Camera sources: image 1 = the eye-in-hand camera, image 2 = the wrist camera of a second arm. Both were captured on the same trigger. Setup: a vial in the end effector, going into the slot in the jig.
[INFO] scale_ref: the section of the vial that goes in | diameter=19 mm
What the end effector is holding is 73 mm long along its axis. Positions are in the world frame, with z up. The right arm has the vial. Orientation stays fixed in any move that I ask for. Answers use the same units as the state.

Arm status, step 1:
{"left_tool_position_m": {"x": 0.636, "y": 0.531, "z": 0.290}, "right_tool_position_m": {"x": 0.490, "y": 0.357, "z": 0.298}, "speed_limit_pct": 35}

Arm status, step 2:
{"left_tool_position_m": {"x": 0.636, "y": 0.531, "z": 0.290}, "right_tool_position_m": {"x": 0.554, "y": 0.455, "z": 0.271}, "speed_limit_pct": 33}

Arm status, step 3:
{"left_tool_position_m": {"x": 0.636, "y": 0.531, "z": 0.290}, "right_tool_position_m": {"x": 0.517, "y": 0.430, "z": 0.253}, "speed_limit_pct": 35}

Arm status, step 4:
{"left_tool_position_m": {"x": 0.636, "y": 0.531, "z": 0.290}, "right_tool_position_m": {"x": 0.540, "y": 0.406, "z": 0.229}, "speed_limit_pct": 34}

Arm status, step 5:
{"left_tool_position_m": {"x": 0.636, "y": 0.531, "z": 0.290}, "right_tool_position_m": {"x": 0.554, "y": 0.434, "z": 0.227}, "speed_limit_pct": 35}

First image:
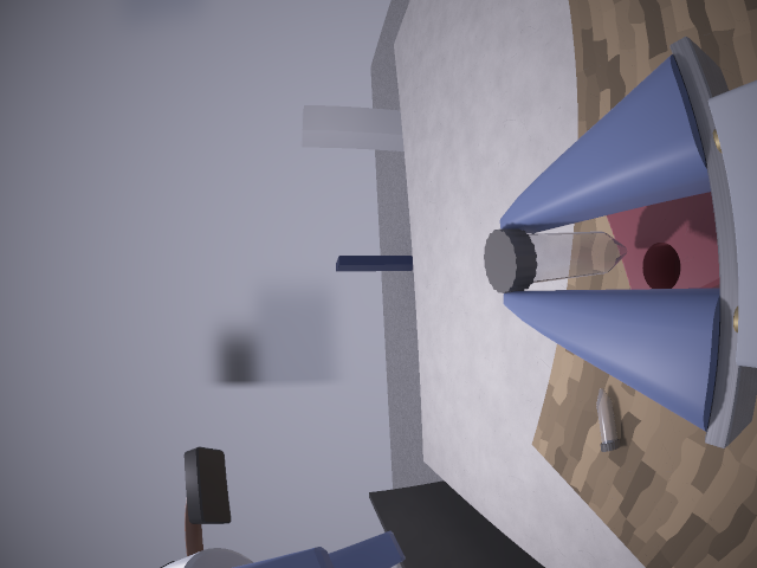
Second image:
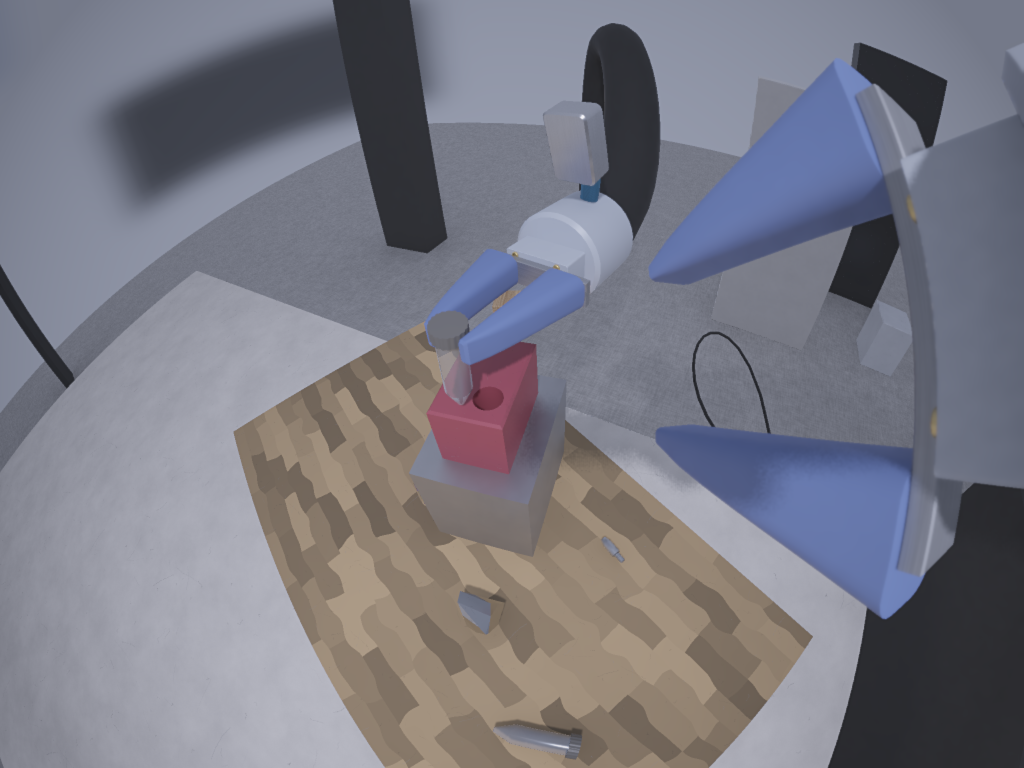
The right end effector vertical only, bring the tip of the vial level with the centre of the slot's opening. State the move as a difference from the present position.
{"x": 0.000, "y": 0.000, "z": -0.007}
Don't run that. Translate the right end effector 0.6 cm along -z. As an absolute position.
{"x": 0.554, "y": 0.434, "z": 0.221}
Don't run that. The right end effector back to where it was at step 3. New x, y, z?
{"x": 0.517, "y": 0.430, "z": 0.253}
